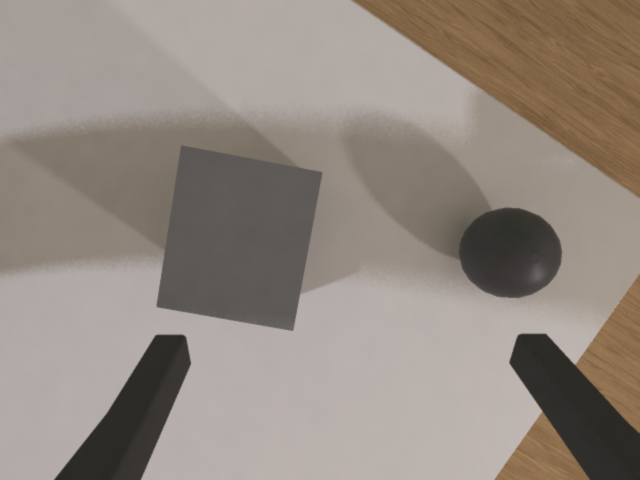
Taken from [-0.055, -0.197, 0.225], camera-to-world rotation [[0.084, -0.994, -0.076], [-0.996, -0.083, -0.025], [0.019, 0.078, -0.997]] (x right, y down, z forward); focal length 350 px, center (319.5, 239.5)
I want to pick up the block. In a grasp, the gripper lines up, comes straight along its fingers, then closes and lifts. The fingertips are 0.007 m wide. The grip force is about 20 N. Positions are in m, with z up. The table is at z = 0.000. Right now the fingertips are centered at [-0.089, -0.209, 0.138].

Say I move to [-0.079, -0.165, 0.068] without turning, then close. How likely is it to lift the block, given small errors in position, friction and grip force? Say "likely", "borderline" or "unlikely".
borderline

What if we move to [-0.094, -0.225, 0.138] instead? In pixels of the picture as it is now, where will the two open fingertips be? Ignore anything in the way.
[248, 371] and [567, 370]

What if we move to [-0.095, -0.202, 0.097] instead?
[206, 320] and [429, 319]

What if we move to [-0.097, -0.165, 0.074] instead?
[137, 301] and [327, 301]

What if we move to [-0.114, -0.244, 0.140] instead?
[318, 455] and [635, 452]

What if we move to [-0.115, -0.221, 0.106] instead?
[249, 386] and [484, 385]

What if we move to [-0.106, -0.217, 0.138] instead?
[215, 413] and [532, 410]
